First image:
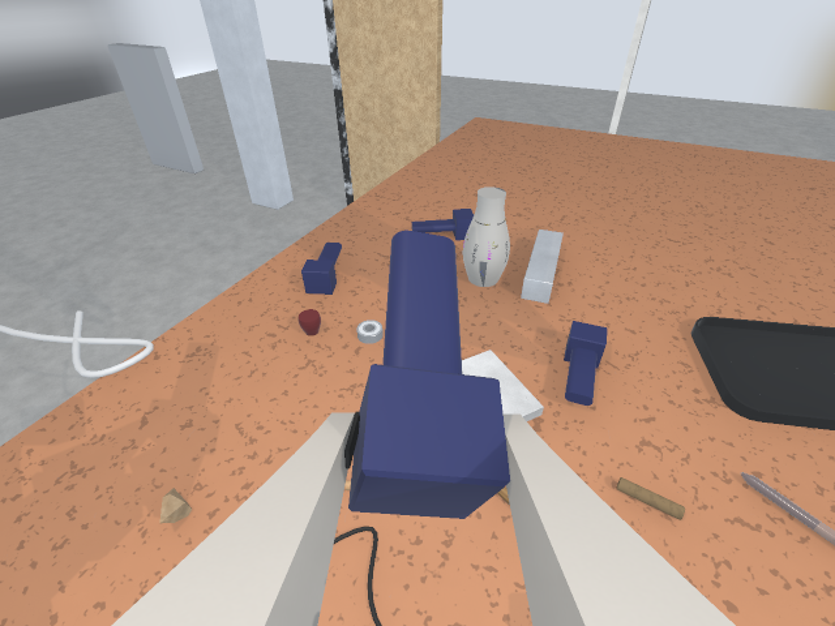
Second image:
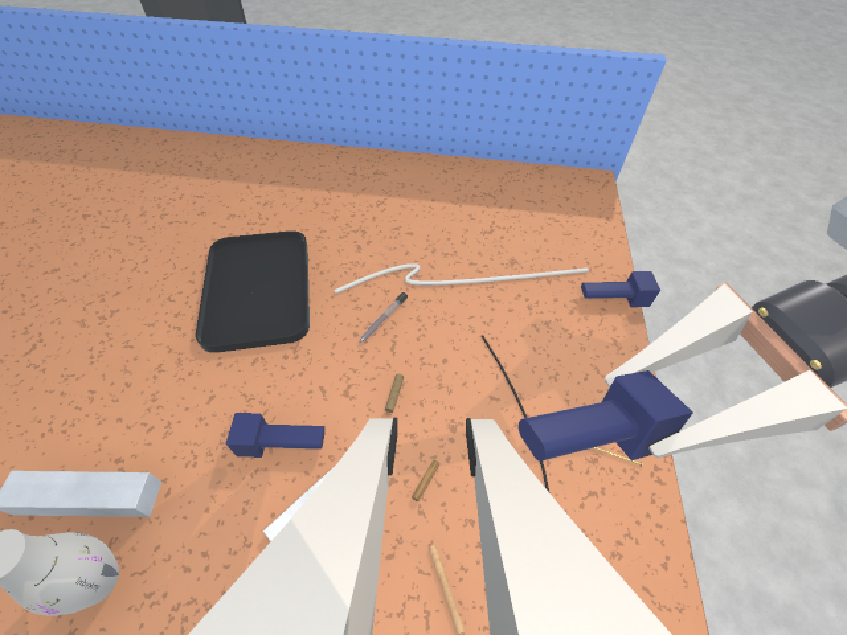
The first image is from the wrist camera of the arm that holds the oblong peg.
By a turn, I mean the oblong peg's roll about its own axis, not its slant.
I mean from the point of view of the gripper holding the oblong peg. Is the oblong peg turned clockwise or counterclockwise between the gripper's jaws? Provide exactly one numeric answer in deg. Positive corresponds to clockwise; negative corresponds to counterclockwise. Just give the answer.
13
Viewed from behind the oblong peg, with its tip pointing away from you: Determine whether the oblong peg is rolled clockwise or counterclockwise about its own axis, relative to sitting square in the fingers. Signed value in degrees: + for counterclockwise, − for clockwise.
-13
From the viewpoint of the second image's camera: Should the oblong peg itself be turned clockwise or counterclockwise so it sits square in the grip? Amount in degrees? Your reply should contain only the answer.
Clockwise, 13 deg
